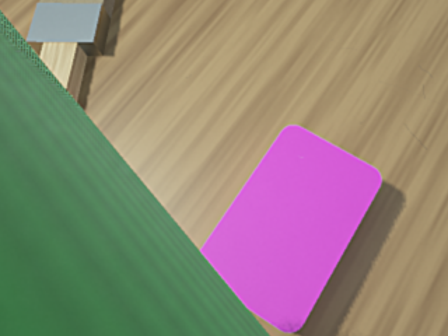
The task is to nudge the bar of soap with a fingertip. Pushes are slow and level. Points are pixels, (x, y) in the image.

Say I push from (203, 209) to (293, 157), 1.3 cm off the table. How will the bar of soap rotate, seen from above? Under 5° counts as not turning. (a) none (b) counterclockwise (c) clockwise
c

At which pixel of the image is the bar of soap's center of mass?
(291, 224)

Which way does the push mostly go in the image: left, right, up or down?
right
